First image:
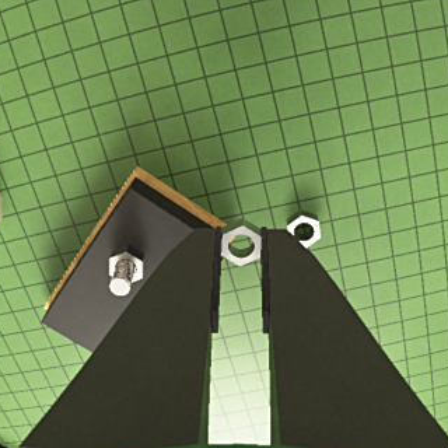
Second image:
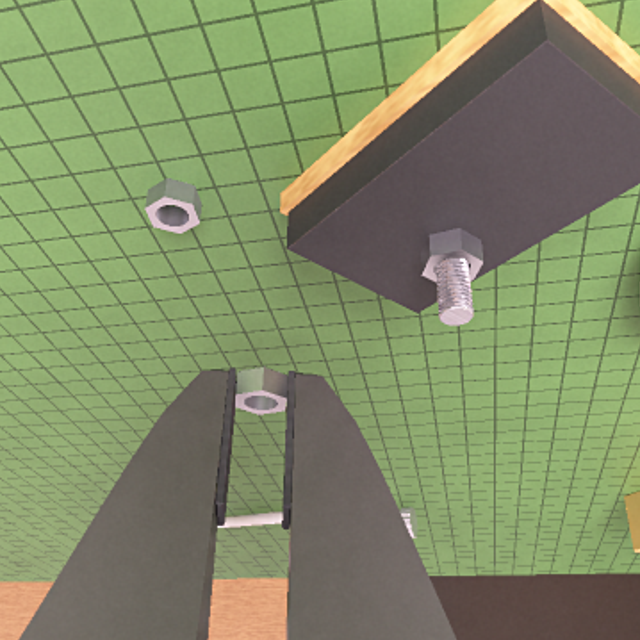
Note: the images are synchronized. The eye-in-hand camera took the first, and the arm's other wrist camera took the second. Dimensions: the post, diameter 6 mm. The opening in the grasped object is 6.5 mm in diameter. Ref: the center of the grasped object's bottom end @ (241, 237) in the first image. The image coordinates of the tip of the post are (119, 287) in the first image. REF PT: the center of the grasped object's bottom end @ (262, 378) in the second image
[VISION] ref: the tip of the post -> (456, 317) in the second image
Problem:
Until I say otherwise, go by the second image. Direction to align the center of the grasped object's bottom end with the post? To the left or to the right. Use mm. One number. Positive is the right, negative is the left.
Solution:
35.2
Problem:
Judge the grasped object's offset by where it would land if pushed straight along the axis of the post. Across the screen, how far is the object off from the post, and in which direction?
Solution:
35.2 mm to the left
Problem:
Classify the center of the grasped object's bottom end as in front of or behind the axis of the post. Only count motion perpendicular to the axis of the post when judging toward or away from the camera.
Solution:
behind
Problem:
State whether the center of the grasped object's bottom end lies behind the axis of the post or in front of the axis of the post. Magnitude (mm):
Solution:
behind, 14.4 mm
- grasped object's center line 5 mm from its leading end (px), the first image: (241, 246)
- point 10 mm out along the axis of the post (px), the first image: (113, 307)
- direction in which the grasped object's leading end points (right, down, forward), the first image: [-0.02, -0.41, 0.91]
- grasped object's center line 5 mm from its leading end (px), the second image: (260, 402)
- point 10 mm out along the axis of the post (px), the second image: (460, 367)
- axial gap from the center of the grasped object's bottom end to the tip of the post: 4.2 mm
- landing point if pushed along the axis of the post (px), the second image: (263, 360)
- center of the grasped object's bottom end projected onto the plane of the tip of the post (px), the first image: (241, 230)
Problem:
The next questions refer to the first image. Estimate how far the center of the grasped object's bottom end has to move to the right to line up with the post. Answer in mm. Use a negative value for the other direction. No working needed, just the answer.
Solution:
-29.1
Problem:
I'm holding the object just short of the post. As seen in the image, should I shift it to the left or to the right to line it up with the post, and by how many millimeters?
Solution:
To the left, 29.1 mm
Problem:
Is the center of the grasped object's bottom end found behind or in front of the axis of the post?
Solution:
in front
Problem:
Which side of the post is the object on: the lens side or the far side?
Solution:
the lens side
